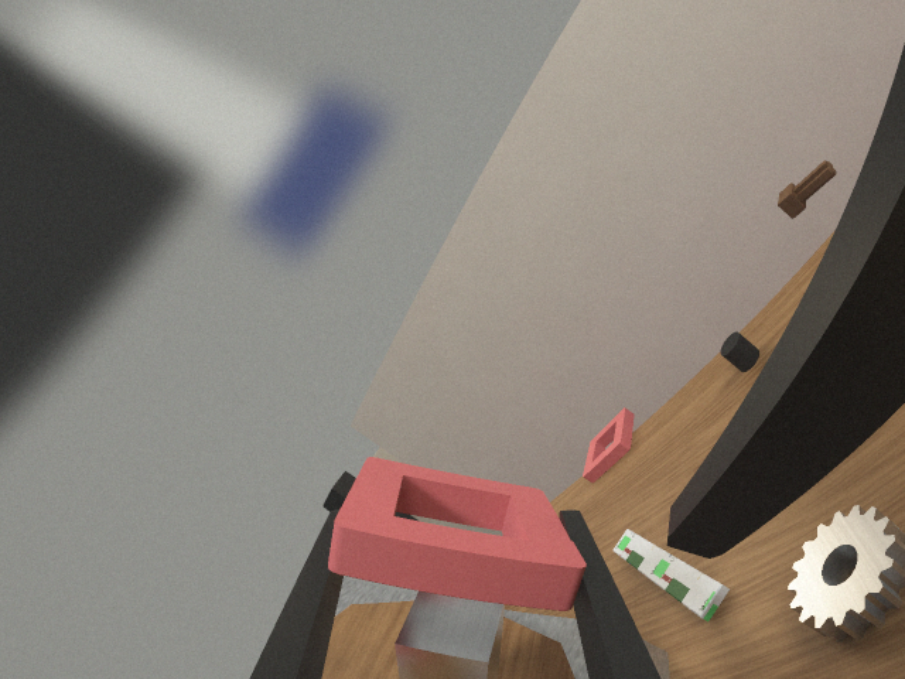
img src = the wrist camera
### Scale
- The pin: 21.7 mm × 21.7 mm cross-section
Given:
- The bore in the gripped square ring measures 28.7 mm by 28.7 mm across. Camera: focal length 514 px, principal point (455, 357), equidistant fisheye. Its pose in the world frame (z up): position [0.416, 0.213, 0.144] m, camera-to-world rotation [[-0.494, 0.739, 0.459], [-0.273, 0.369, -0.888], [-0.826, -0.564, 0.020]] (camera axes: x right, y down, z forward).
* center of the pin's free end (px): (452, 619)
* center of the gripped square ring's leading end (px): (450, 544)
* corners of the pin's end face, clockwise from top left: (422, 582), (505, 596), (488, 662), (394, 643)
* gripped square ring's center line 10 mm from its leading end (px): (458, 506)
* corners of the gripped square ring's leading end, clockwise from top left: (361, 490), (533, 522), (574, 612), (325, 572)
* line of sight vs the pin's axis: 41.0 degrees
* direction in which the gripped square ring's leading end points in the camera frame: [-0.21, 0.98, 0.07]
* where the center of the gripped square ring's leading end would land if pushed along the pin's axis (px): (450, 588)
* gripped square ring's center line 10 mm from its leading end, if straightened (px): (449, 511)

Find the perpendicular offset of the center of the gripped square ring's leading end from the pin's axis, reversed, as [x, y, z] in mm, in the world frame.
[-2.3, 10.5, -2.8]

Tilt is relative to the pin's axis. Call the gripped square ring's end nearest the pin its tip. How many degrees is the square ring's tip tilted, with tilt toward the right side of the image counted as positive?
-12.1°

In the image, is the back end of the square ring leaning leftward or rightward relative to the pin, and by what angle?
Rightward, 12.1°

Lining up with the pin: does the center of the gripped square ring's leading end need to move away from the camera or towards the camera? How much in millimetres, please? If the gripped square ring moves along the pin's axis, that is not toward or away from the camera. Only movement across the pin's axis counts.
towards, 11.1 mm

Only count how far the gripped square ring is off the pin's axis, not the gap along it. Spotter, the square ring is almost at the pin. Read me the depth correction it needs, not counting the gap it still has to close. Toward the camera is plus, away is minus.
+11.1 mm

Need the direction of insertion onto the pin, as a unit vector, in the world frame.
[0.85, 0.05, -0.52]

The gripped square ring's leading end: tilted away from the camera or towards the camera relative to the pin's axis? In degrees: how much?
towards, 15.8 degrees

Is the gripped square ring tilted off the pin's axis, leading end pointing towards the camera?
yes

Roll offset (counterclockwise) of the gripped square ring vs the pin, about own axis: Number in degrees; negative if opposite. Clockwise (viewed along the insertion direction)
14.2

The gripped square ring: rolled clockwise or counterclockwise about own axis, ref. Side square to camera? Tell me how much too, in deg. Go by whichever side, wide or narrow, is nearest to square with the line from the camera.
counterclockwise, 6.5 degrees
